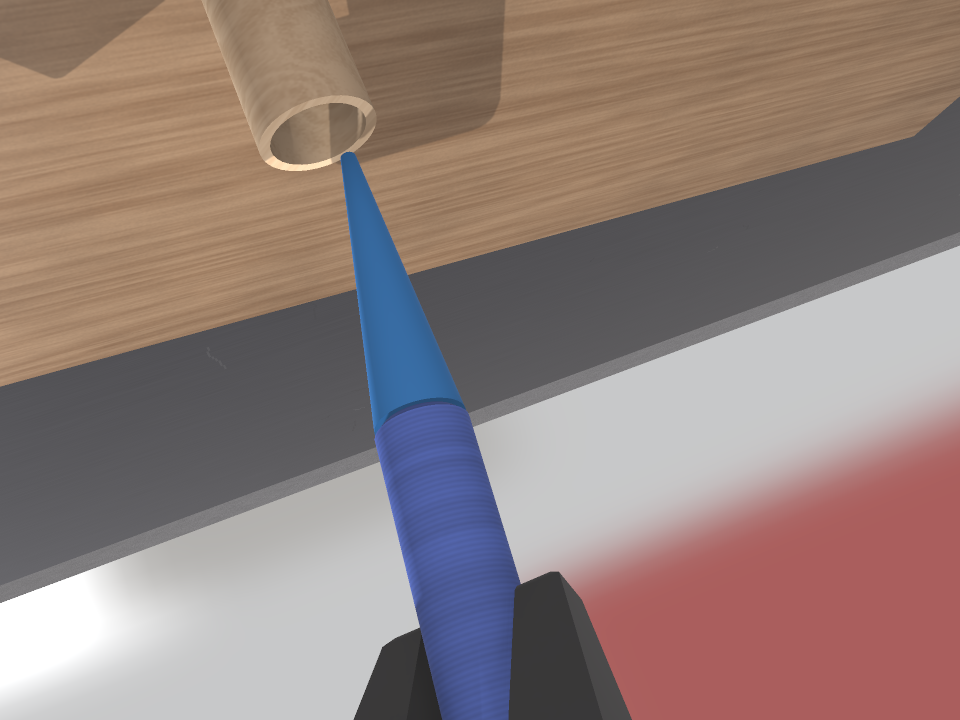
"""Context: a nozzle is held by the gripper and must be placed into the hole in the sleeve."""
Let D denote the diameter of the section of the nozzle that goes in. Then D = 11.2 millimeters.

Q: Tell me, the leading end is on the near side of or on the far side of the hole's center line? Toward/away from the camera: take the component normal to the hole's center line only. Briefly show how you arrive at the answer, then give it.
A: Leading end at [348, 157], hole at [318, 135]
Gap along the axis ≈ 1.4 mm
Pushed straight in, it lands at [344, 149]
Its miss has a component of 22.8 px to the far side
Scale that way ≈ 3.82 px/mm
Offset = 22.8 / 3.82 = 6.0 mm
Answer: far side

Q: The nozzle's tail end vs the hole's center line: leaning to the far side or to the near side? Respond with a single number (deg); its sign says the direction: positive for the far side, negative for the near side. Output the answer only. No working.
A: -14

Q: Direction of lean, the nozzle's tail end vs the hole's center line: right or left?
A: left

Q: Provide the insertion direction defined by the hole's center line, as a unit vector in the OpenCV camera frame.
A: [-0.38, -0.89, 0.25]

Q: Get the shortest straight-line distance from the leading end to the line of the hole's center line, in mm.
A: 6.5 mm
